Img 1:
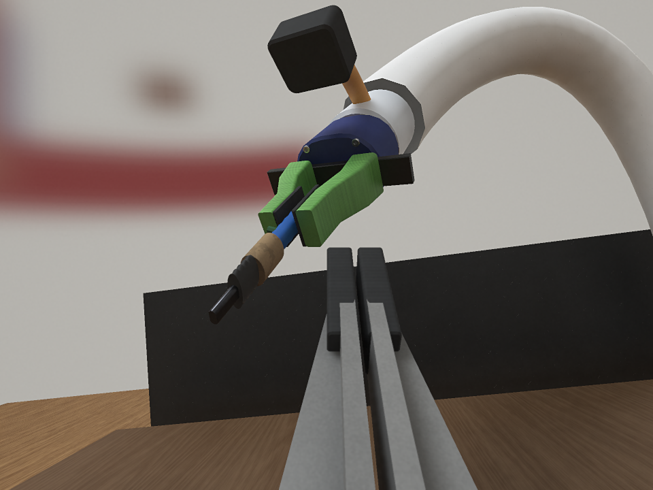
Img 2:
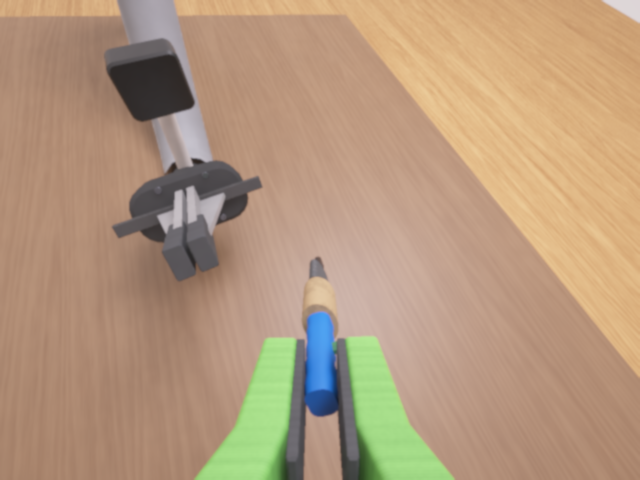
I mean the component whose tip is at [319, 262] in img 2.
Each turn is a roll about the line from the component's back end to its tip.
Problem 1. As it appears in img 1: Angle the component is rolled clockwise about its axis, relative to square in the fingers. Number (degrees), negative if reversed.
+17.3
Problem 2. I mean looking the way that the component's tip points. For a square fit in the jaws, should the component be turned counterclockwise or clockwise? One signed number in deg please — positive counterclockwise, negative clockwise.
-17.3
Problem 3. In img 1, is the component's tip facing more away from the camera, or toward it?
Toward
